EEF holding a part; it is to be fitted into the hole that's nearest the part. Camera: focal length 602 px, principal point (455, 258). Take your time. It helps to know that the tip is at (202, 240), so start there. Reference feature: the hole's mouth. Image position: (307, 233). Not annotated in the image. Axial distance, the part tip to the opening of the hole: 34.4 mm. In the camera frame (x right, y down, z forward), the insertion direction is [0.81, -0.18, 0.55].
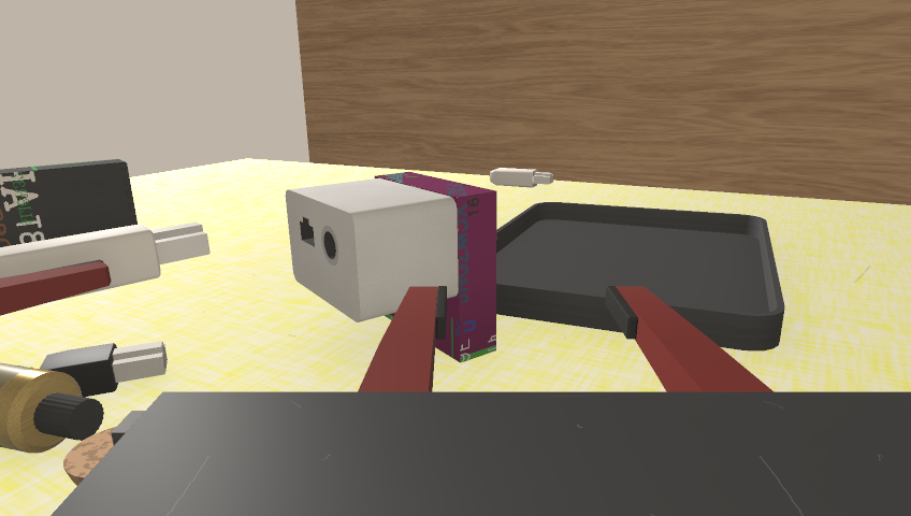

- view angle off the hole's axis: 70 degrees
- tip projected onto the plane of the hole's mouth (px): (306, 223)
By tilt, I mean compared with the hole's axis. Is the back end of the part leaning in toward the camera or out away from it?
toward
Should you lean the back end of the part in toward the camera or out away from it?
away
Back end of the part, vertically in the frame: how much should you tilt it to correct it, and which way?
2°, up
